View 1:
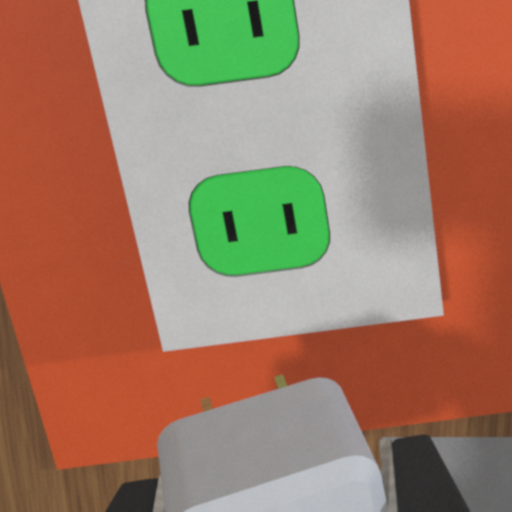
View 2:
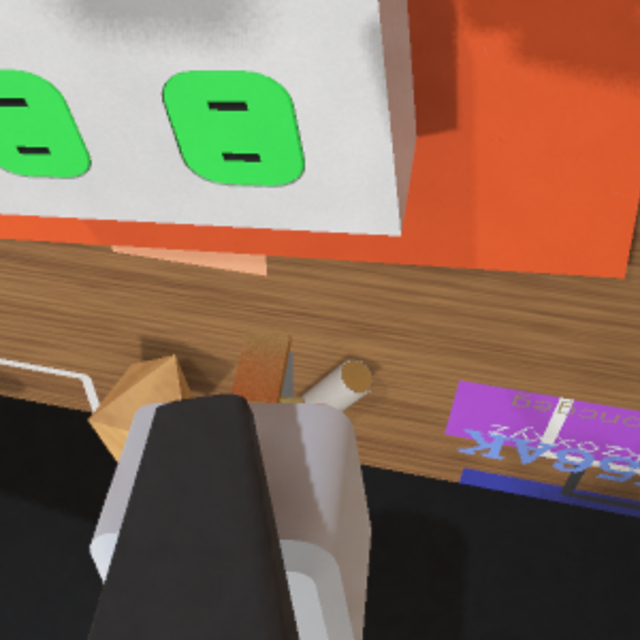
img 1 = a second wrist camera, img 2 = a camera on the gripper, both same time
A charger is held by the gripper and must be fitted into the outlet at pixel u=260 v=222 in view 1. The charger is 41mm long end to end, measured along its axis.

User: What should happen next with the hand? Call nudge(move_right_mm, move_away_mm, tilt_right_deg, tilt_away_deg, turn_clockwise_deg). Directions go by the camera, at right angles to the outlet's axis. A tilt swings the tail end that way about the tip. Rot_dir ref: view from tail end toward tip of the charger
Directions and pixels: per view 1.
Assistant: nudge(-5.1, -15.5, -15, 1, 3)
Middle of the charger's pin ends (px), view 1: [245, 400]
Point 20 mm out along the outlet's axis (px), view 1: [250, 257]
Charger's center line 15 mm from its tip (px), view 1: [261, 452]
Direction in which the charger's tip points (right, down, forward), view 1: [-0.29, -0.40, 0.87]
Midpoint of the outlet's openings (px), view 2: [234, 132]
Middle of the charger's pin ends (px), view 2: [276, 368]
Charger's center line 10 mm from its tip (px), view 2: [265, 420]
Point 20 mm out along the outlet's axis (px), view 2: [207, 221]
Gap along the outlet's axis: 45 mm
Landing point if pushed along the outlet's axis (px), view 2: [328, 139]
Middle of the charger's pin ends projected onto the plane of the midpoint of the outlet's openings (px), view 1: [267, 293]
